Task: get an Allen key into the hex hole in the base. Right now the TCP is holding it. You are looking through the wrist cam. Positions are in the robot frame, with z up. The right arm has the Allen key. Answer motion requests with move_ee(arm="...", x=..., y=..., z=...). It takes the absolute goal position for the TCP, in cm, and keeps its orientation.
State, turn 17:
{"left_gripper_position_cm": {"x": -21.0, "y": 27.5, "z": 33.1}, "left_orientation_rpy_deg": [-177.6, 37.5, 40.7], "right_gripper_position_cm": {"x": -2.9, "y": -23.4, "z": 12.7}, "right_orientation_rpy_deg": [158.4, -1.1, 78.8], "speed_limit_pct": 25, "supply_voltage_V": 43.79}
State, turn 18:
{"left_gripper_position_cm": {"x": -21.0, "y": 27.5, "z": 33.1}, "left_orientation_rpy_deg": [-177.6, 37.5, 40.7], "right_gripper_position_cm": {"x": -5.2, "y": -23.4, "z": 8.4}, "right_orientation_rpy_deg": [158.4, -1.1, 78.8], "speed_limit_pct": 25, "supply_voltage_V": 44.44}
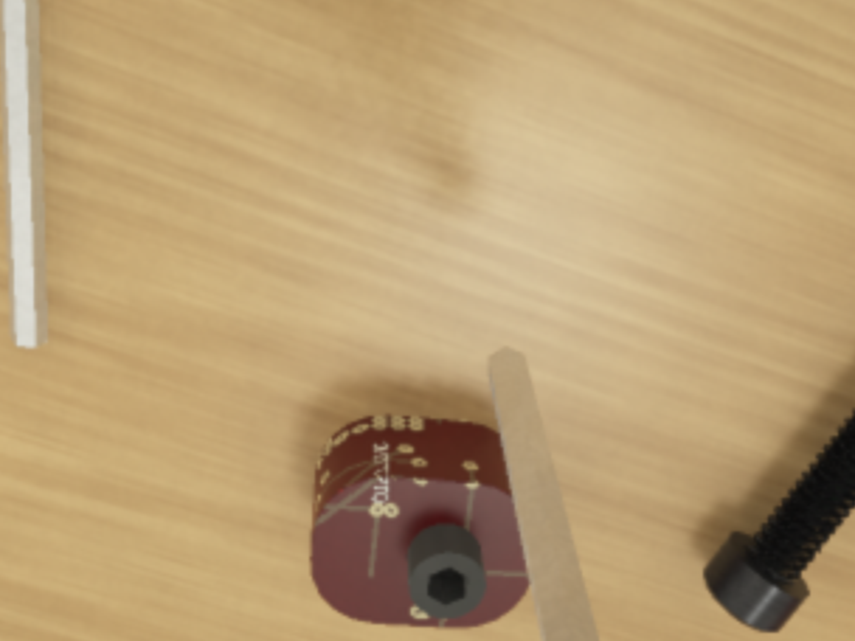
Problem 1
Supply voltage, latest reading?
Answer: 44.44 V
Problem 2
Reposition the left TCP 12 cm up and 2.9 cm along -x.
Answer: move_ee(arm="left", x=-23.9, y=27.5, z=45.1)
